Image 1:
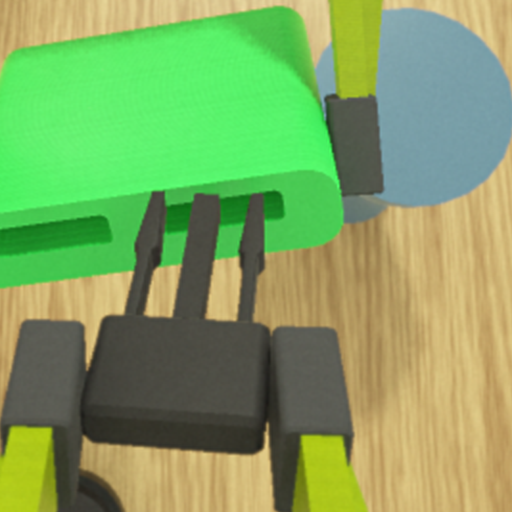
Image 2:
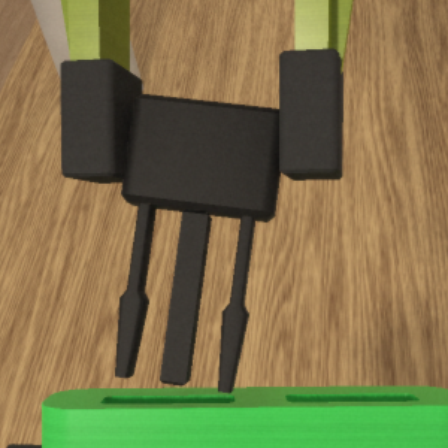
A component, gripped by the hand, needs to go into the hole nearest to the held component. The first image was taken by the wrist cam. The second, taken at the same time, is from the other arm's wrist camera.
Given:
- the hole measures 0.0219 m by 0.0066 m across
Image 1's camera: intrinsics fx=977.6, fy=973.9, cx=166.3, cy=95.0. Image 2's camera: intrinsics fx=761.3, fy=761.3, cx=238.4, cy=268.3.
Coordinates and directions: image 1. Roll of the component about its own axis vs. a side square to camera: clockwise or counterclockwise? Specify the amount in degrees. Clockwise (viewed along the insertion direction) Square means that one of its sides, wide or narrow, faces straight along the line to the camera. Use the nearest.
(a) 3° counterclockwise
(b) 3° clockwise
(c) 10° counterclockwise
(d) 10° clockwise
c
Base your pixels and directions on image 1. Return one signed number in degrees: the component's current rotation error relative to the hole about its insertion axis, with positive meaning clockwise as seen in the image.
7
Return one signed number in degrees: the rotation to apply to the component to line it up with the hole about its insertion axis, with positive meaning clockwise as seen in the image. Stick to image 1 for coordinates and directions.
-7
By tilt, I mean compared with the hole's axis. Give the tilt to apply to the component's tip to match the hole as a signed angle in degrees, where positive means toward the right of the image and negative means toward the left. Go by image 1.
-7°
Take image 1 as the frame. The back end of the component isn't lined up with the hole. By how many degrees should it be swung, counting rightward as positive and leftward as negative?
+7°
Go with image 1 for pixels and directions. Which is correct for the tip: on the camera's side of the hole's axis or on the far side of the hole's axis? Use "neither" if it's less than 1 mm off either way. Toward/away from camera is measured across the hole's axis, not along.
camera's side
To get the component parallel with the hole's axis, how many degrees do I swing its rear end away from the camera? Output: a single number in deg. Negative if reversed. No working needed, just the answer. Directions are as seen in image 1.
-5
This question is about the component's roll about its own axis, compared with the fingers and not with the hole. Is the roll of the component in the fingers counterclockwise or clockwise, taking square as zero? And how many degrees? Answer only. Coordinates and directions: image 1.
5° counterclockwise
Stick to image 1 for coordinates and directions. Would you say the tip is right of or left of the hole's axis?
left
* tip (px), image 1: [208, 203]
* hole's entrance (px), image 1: [220, 213]
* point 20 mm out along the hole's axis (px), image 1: [223, 294]
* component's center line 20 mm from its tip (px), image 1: [193, 293]
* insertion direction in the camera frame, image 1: [0.02, -0.52, 0.85]
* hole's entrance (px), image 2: [168, 399]
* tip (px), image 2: [174, 383]
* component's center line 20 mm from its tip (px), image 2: [191, 258]
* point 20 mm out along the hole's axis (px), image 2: [168, 278]
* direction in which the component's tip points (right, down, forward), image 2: [-0.13, 0.99, -0.03]
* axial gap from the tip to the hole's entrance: 3.6 mm
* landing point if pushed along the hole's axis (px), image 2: [174, 406]
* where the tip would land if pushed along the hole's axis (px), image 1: [207, 189]
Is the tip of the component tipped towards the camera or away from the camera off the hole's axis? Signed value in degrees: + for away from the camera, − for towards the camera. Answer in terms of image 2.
-3
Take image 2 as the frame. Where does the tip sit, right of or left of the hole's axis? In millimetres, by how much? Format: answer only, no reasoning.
1.0 mm right
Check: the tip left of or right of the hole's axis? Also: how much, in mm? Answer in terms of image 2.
1.0 mm right
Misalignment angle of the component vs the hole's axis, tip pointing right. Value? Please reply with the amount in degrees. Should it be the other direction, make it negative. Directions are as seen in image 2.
-8
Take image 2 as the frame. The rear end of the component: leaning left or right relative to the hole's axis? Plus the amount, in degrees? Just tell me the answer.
8° right
